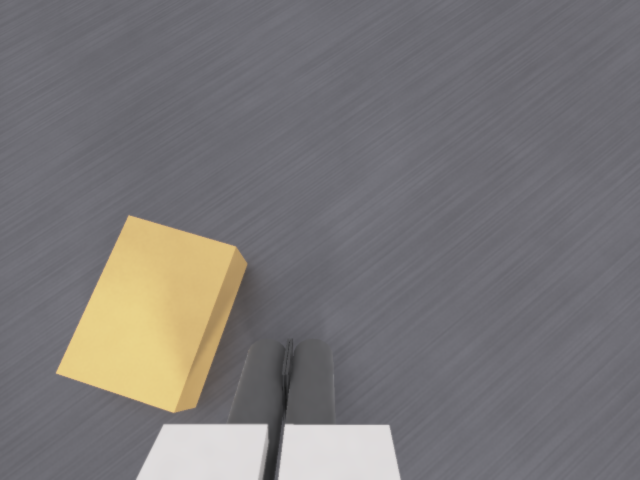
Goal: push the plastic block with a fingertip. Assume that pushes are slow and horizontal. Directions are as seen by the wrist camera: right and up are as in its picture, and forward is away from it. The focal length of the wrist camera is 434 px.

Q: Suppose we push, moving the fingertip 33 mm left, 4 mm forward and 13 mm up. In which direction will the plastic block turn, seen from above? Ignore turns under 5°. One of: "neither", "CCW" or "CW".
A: neither

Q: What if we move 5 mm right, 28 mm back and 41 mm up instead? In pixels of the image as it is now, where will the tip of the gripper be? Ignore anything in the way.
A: (304, 229)

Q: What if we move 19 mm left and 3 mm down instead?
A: (230, 373)
